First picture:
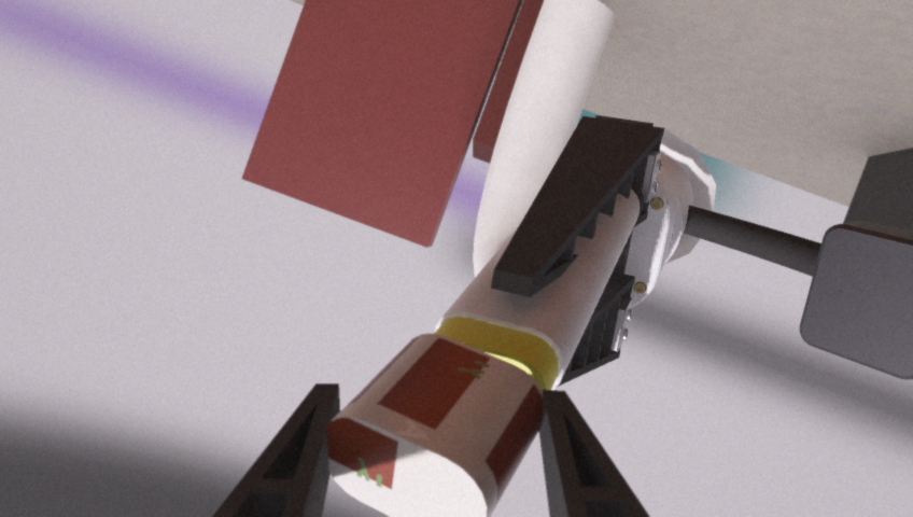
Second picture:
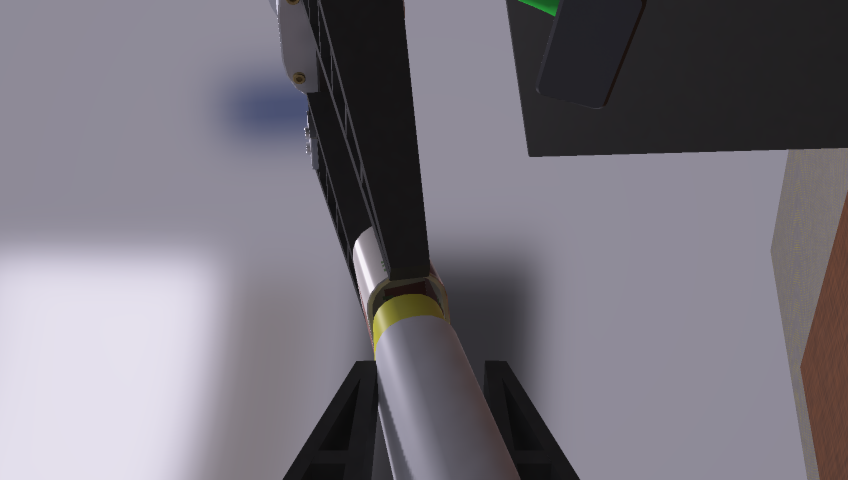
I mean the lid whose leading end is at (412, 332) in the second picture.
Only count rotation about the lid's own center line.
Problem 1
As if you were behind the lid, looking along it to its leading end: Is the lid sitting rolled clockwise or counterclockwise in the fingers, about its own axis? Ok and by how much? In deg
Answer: Clockwise, 6.5 degrees

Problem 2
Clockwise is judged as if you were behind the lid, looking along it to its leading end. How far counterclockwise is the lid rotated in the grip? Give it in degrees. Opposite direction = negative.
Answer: -6.5

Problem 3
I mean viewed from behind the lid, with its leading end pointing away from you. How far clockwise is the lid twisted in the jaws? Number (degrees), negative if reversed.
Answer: 6.5
